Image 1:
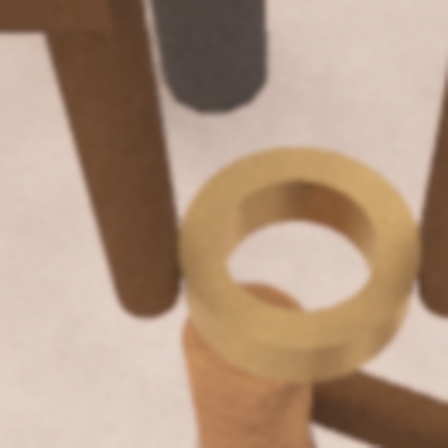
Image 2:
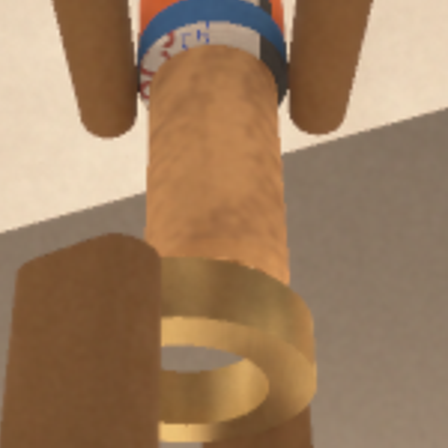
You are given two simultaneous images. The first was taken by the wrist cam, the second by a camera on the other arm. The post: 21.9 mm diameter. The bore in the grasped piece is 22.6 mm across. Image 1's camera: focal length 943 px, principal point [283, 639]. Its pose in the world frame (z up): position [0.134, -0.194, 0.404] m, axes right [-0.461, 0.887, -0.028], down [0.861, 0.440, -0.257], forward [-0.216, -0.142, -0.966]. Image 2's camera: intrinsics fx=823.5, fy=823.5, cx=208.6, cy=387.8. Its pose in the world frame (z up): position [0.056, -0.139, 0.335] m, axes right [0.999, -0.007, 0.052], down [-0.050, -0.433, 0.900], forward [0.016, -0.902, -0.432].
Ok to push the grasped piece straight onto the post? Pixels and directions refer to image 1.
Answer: No. Shift the grasped piece 8.2 mm left and 0.7 mm towards the camera. Then slide it straight on.
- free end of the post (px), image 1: [246, 330]
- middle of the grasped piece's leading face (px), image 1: [297, 283]
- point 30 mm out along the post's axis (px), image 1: [237, 194]
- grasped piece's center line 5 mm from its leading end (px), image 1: [299, 261]
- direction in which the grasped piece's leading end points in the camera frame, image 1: [-0.03, 0.29, 0.96]
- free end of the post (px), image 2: [217, 293]
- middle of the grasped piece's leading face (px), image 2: [184, 331]
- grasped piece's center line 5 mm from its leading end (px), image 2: [183, 363]
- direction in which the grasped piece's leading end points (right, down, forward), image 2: [0.01, -0.89, 0.46]
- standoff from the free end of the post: 10.5 mm
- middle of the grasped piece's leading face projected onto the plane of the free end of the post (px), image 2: [184, 267]
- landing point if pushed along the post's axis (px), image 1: [297, 325]
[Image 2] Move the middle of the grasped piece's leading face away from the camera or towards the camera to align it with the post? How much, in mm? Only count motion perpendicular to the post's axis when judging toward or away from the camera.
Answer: away, 6.8 mm
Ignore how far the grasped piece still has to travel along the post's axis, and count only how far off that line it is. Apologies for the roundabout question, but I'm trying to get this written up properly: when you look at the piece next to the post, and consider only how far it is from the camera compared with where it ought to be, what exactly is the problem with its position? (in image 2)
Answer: It's too close to the camera
